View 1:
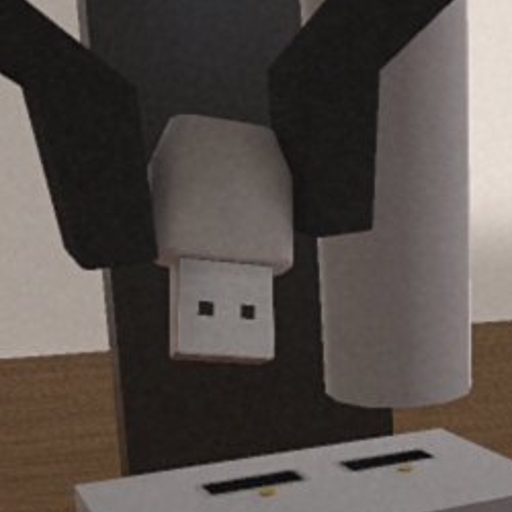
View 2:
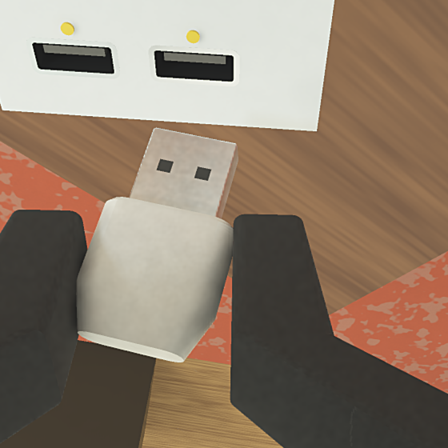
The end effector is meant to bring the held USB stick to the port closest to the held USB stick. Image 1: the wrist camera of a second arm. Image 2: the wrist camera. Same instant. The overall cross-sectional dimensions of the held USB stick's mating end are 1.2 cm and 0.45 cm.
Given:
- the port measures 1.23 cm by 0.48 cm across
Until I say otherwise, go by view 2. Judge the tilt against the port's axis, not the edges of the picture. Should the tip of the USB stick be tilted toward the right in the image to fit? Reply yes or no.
no
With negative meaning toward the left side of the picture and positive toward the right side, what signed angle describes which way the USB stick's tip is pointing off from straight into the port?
+5.5°
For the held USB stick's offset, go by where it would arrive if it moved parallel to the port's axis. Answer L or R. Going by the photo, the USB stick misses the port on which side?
R
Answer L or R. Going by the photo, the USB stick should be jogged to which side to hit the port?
L
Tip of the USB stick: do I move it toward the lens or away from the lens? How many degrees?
Away from the lens, 20.1°
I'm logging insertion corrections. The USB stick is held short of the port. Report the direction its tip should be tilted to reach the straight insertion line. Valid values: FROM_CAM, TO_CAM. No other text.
FROM_CAM
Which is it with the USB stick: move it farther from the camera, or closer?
Move it closer to the camera, 2 mm.
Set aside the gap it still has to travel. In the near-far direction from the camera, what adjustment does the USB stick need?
Move it nearer the camera.
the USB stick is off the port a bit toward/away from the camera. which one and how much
away, 2 mm
